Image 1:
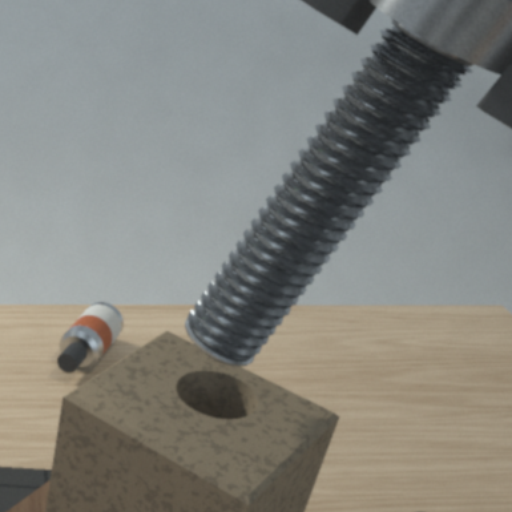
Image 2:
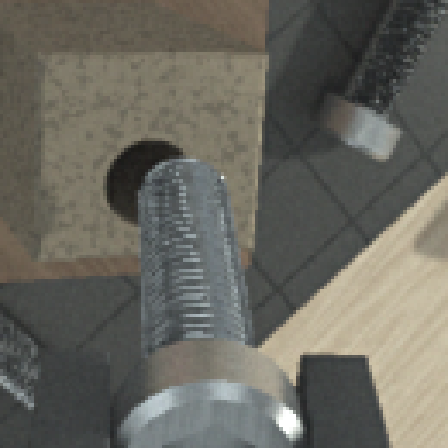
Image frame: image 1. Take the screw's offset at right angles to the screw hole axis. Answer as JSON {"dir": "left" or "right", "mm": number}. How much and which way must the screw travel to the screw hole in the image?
{"dir": "right", "mm": 2.5}

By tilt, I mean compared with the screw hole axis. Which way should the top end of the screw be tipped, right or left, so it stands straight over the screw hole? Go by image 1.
It should be tipped left.

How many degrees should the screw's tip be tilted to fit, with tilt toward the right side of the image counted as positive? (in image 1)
18.4°
